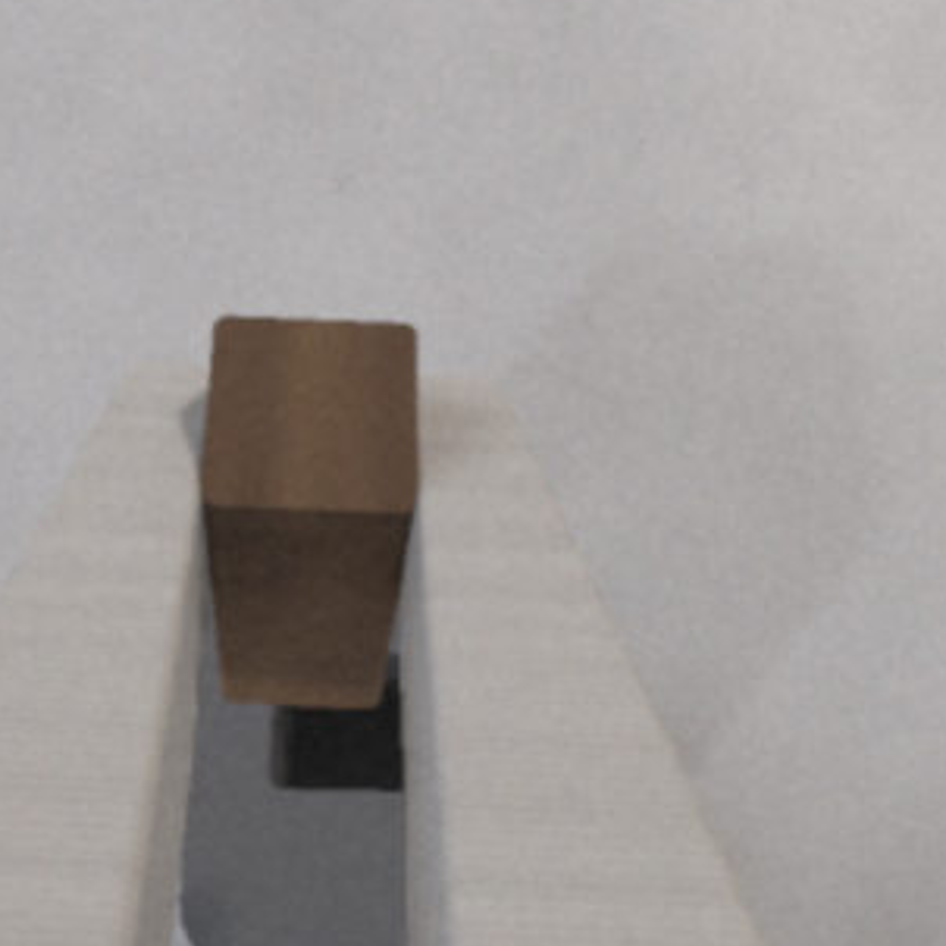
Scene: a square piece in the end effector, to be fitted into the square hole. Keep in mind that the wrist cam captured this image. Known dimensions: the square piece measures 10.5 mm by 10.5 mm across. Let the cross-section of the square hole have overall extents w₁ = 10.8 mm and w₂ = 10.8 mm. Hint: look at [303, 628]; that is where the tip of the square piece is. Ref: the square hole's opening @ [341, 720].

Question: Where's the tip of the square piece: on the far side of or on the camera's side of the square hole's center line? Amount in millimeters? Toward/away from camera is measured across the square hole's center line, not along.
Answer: Far side, 0.7 mm
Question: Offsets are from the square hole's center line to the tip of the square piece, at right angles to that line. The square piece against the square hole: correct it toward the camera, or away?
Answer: toward the camera
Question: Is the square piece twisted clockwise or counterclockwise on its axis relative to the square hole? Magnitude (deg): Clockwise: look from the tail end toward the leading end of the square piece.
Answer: 0.0°
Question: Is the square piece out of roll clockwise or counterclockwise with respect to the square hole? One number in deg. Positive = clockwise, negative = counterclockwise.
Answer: 0.0
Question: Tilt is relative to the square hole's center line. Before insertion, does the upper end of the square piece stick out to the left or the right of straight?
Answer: right
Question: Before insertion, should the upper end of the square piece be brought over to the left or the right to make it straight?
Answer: left
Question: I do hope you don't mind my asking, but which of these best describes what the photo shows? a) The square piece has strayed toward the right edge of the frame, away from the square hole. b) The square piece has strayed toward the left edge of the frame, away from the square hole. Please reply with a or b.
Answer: b
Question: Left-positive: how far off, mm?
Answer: 0.6 mm
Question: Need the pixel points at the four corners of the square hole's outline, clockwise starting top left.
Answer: [275, 652], [411, 653], [410, 791], [269, 789]
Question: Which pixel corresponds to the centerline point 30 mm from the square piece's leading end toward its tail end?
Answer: [311, 437]
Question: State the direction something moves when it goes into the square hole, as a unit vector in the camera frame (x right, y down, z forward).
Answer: [0.11, 0.46, 0.88]
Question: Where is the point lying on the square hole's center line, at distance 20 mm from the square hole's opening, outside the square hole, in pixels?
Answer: [317, 642]
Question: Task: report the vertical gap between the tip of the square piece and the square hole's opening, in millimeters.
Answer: 21.5 mm
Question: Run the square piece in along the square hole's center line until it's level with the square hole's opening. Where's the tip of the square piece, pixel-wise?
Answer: [331, 714]
